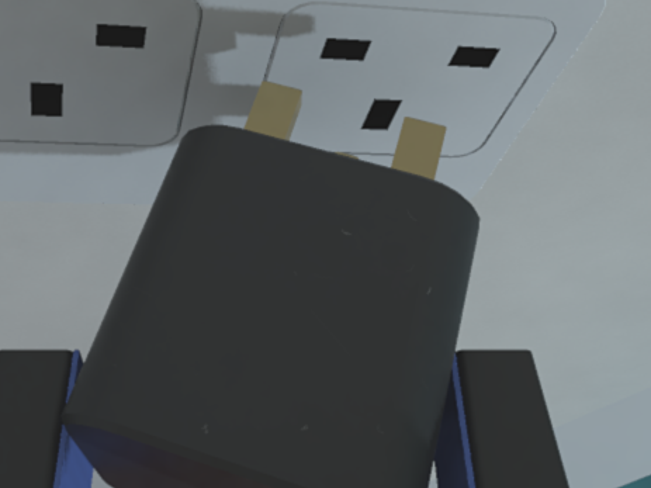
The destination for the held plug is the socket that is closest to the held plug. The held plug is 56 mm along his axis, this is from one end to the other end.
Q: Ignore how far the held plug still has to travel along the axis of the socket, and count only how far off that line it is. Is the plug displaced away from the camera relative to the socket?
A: No
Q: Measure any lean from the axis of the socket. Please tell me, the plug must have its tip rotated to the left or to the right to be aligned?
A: To the left.
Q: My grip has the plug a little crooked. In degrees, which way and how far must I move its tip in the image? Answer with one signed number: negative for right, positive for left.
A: 23°
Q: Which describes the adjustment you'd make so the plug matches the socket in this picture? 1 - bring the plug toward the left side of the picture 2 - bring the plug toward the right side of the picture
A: 2
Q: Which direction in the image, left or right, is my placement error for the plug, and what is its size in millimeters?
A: Left, 8.8 mm
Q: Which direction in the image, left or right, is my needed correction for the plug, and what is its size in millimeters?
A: Right, 8.8 mm
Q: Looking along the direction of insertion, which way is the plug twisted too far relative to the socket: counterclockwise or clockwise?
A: counterclockwise
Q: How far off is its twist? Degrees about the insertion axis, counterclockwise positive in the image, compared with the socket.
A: +11
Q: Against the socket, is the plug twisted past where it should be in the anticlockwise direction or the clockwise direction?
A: anticlockwise
